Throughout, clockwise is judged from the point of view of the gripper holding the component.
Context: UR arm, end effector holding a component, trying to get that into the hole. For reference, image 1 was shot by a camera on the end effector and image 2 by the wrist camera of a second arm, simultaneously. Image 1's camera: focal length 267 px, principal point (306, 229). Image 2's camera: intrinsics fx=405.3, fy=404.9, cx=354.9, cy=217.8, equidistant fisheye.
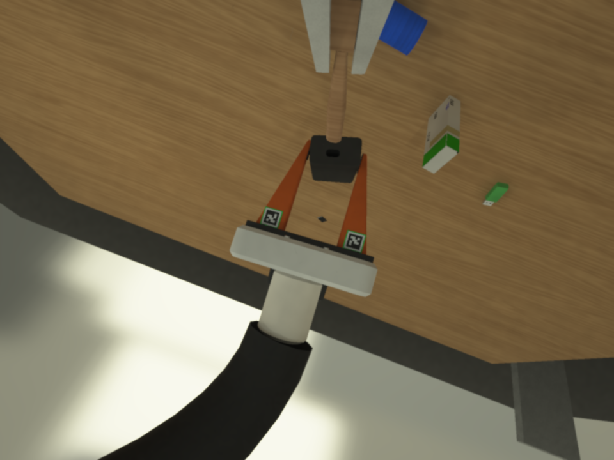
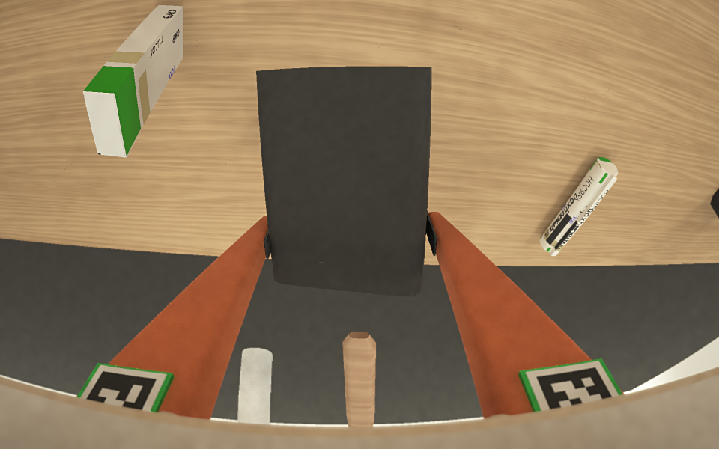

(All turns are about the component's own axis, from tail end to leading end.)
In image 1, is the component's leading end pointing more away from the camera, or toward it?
Away

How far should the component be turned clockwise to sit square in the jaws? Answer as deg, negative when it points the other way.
-6
